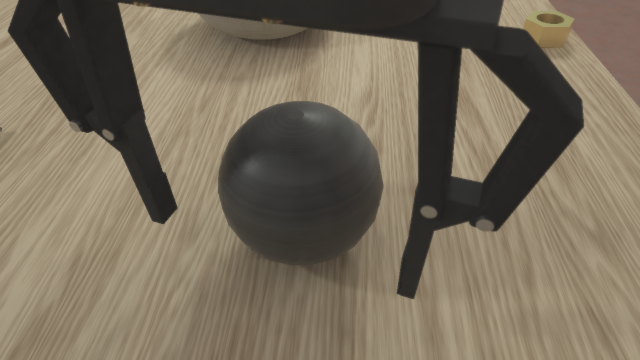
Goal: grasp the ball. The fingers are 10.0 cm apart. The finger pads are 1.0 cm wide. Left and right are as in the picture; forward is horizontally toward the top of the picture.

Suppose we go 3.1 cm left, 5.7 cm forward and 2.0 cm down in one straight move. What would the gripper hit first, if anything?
The ball
